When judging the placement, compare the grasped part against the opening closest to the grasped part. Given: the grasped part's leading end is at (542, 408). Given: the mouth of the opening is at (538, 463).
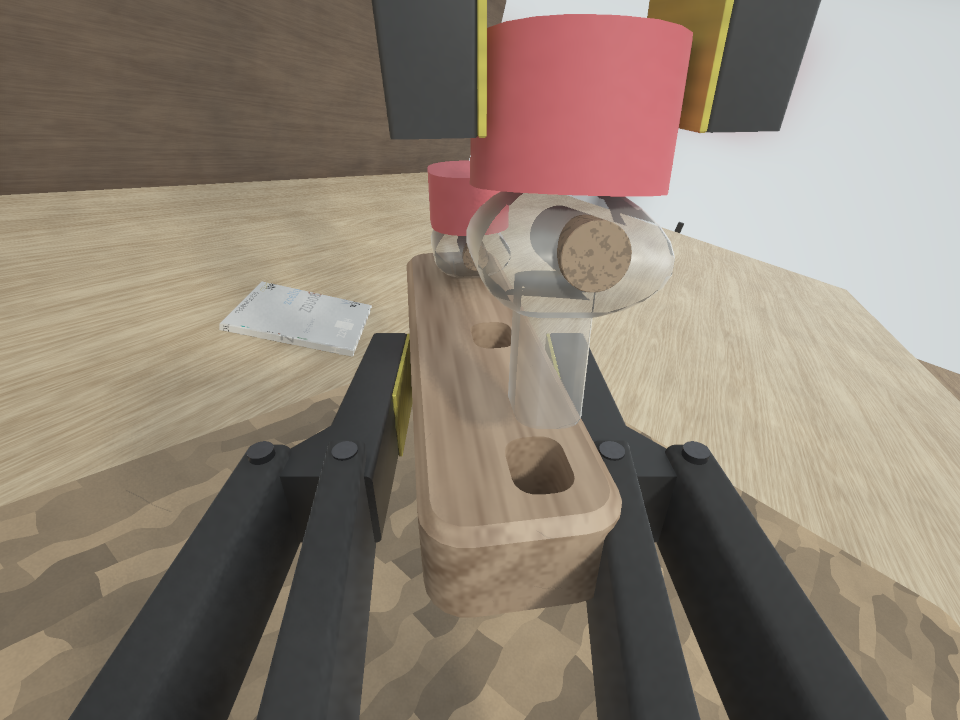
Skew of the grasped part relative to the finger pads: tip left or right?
Left
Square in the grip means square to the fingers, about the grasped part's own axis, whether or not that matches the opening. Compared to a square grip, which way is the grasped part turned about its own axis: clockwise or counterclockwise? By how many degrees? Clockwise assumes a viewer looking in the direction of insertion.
2° clockwise
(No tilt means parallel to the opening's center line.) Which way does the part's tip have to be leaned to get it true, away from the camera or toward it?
Away
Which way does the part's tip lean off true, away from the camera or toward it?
Toward
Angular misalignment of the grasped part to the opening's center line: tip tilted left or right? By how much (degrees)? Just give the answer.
1° left
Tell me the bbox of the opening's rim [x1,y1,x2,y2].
[504, 436, 574, 494]
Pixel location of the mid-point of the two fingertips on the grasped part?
(570, 126)
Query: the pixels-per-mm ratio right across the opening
6.1
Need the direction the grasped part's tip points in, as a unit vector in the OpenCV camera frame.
[-0.03, 0.93, 0.36]
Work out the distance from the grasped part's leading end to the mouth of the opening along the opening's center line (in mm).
11.4
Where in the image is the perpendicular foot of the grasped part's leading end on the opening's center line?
(542, 407)
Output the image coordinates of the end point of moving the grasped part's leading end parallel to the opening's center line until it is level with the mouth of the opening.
(538, 463)
